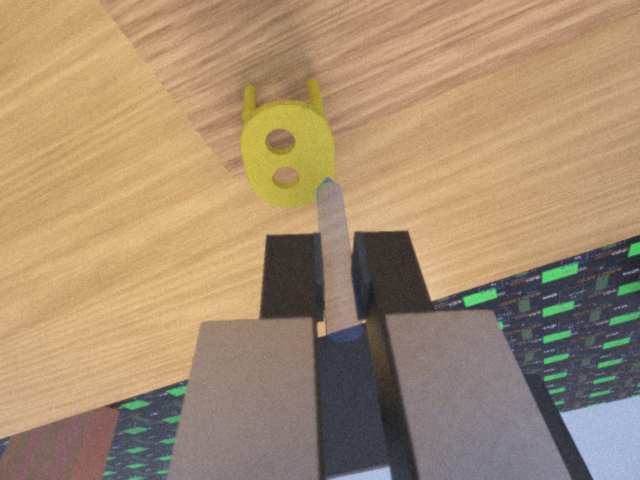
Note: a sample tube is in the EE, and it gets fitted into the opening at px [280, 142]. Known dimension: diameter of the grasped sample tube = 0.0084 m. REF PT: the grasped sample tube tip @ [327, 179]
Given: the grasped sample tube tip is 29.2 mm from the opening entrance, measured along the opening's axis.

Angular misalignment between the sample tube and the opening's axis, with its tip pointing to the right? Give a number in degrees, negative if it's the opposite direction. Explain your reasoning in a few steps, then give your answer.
Tip at [327, 179]
50 mm back along its center line: [340, 297]
If it were straight, that would be at [349, 303]
The difference has a component of 8.6 px to the left
At about 4.05 px/mm, that's 8.6 / 4.05 = 2.1 mm
Its tail end leans asin(2.1 / 50) = 2° that way, so its tip points to the right
=> 2

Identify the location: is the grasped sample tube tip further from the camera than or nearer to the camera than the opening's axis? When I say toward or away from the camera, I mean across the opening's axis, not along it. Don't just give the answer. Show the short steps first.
Tip at [327, 179], opening at [280, 142]
Gap along the axis ≈ 29.2 mm
Pushed straight in, it lands at [319, 134]
Its miss has a component of 4.2 px nearer to the camera
Scale that way ≈ 2.23 px/mm
Offset = 4.2 / 2.23 = 1.9 mm
=> nearer

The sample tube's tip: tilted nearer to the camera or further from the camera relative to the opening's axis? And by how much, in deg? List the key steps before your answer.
Tip at [327, 179]
50 mm back along its center line: [340, 297]
If it were straight, that would be at [349, 303]
The difference has a component of 6.8 px nearer to the camera
At about 2.26 px/mm, that's 6.8 / 2.26 = 3.0 mm
Its tail end leans asin(3.0 / 50) = 3° that way, so its tip points further from the camera
=> 3 degrees further

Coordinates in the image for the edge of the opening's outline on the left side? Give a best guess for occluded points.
[265, 143]

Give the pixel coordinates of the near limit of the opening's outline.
[278, 128]

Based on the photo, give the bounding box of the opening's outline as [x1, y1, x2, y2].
[265, 128, 295, 155]

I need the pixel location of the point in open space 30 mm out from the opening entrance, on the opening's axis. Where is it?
[282, 190]

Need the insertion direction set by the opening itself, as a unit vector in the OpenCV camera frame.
[-0.09, -0.73, 0.68]

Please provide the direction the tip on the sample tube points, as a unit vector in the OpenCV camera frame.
[-0.05, -0.69, 0.72]
